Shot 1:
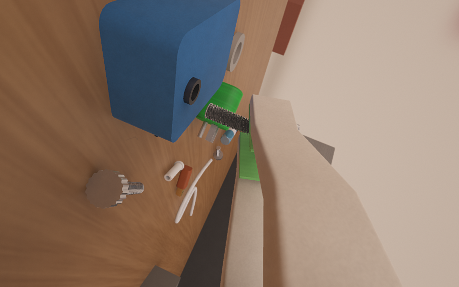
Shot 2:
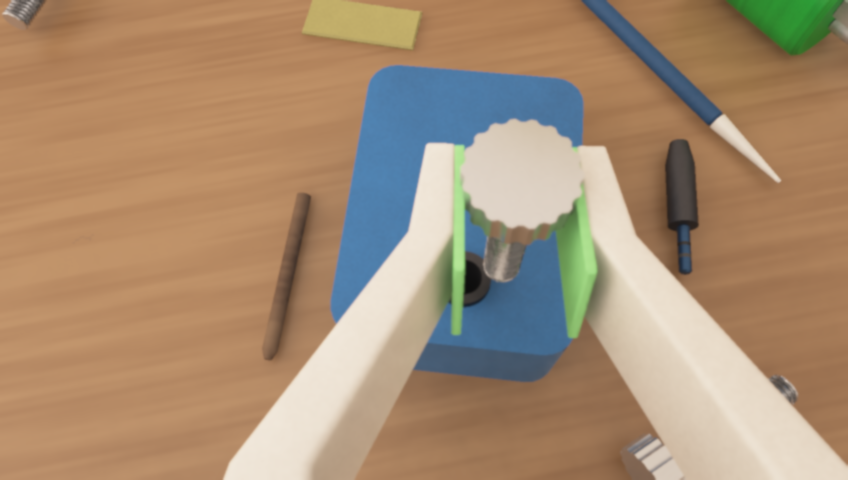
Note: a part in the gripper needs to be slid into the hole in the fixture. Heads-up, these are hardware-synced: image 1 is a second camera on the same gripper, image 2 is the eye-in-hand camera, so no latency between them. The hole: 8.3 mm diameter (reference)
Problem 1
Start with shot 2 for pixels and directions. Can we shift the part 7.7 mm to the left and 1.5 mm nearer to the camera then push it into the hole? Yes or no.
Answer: Yes. It's already straight, so go ahead.
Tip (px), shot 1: [207, 110]
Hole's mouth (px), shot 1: [195, 92]
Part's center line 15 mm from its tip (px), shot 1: [236, 121]
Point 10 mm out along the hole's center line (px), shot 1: [215, 100]
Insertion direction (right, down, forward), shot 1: [-0.92, -0.38, 0.10]
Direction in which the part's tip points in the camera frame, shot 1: [-0.92, -0.38, 0.11]
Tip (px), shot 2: [501, 265]
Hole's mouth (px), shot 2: [463, 276]
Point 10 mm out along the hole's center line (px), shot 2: [465, 261]
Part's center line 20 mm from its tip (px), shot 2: [509, 228]
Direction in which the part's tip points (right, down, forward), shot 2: [0.03, 0.37, 0.93]
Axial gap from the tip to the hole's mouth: 7.2 mm
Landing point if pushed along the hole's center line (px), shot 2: [498, 276]
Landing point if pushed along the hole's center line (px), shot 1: [194, 104]
